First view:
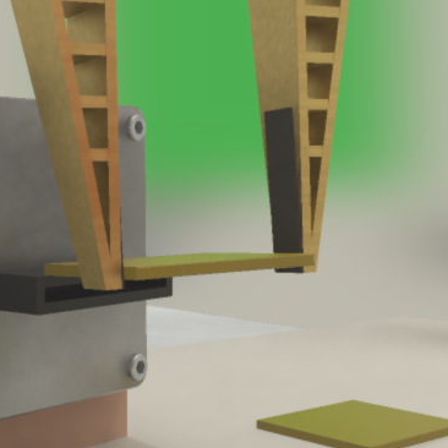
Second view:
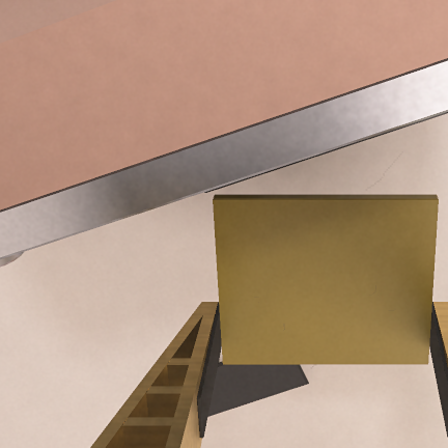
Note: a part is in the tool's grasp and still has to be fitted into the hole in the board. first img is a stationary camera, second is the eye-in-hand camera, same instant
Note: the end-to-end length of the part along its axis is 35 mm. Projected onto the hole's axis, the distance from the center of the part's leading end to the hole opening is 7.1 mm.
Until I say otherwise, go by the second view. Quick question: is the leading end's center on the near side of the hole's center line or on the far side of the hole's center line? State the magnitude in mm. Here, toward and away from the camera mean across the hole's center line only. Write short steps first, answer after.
The second view: leading end at (325, 196), hole at (323, 145)
The first view: leading end at (128, 263), hole at (109, 287)
Let g be the gap along the axis, d the offset away from the second view's camera, and s the offset to the right in the second view
s ≈ -2.9 mm
In the second view it looks 8.6 mm out along the axis: 0.93 g - 0.36 d = 8.6
In the first view it looks -5.4 mm across the axis (down is positive): 1.0 d - 0.01 s = -5.4
Solving: g = 7.1 mm, d = -5.4 mm
=> near side, 5.4 mm
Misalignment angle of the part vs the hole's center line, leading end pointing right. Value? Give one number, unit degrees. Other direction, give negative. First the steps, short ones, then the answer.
Leading end at (325, 196)
30 mm back along its center line: (325, 339)
If it were straight, that would be at (375, 326)
The difference has a component of 50.5 px left
At about 5.09 px/mm, that's 50.5 / 5.09 = 9.9 mm
Its tail end leans asin(9.9 / 30) = 19° that way, so its leading end points right
=> 19
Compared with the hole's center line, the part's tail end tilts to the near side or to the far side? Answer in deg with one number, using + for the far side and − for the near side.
-1
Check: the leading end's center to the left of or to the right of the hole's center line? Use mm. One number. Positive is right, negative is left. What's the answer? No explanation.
-2.9
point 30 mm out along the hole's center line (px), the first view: (224, 297)
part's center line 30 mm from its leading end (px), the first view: (212, 265)
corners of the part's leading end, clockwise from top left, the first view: (43, 264), (205, 252), (206, 262), (44, 275)
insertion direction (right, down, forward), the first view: [-0.73, 0.03, 0.69]
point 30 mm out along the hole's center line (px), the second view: (373, 279)
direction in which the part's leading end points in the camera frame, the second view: [0.00, -0.89, -0.46]
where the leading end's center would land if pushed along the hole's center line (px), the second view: (312, 162)
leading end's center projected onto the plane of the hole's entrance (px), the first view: (102, 261)
